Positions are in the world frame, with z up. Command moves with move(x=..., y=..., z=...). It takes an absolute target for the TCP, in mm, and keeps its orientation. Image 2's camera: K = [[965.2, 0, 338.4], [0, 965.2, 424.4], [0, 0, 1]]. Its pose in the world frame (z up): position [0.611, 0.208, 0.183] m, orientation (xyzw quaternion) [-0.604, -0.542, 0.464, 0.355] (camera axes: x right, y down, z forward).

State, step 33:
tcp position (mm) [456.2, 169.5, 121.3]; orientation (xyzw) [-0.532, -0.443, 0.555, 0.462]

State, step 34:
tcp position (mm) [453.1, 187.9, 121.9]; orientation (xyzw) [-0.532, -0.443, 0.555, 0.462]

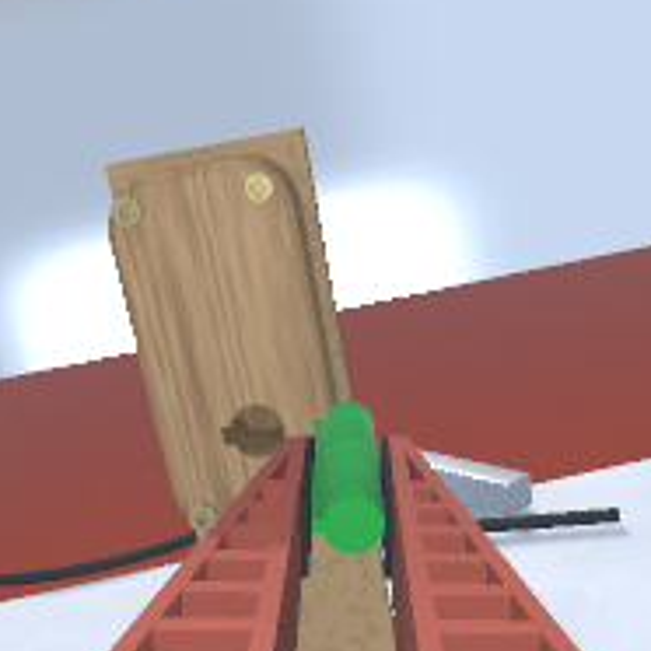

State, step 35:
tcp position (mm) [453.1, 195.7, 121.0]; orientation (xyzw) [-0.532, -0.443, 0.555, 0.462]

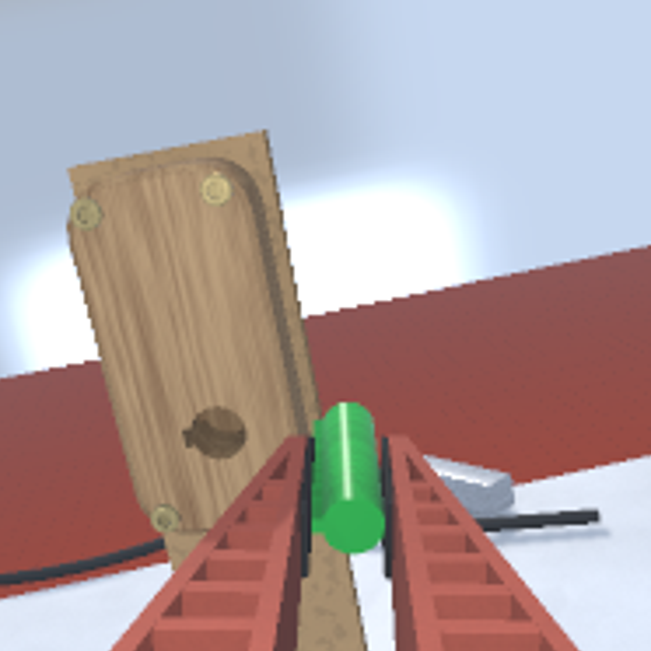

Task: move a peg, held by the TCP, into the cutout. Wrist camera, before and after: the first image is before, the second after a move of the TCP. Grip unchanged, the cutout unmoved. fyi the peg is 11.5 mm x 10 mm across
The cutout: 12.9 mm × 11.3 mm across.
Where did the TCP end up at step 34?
[453.1, 187.9, 121.9]
